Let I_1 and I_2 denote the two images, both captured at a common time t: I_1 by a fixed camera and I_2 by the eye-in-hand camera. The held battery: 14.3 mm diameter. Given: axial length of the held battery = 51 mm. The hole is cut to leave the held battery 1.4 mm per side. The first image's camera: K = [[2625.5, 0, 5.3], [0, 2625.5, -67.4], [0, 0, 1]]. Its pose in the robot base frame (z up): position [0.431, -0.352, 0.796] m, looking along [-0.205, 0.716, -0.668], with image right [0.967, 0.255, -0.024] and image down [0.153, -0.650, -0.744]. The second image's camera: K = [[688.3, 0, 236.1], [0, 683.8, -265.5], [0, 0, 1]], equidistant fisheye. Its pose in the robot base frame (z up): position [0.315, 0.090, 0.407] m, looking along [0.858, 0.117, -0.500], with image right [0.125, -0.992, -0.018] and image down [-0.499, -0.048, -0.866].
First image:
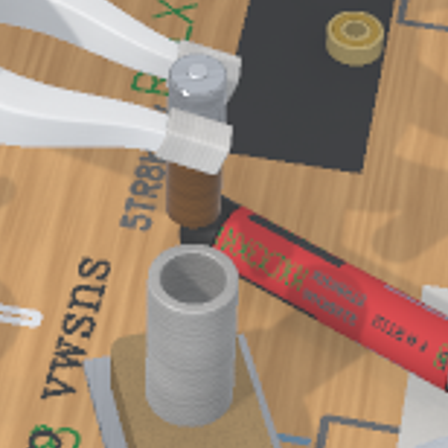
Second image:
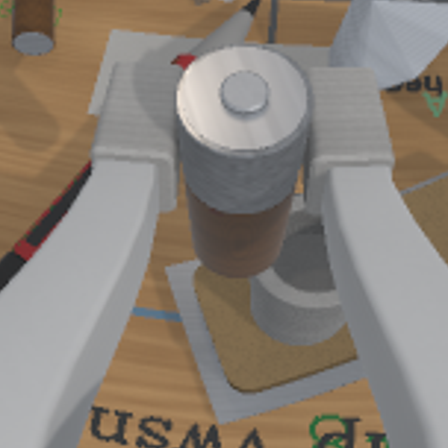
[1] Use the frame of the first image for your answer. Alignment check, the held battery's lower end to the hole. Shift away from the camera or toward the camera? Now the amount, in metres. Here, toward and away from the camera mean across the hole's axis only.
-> 0.014 m toward
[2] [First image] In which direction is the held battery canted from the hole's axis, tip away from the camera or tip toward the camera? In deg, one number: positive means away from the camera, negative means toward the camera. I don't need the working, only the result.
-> 2
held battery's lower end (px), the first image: (192, 207)
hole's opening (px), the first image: (193, 277)
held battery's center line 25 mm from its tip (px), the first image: (195, 142)
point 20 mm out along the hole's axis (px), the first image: (195, 224)
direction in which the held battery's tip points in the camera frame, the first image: [0.03, 0.72, 0.69]
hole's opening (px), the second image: (316, 247)
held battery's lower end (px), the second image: (237, 239)
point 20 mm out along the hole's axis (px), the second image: (326, 212)
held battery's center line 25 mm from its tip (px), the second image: (240, 184)
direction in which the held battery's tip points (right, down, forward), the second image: [-0.01, 0.87, 0.50]
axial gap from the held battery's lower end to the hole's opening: 0.011 m
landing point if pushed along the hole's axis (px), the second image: (238, 257)
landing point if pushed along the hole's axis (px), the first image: (191, 236)
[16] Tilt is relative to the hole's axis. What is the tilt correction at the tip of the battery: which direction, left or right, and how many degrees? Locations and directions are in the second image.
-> Right, 2°
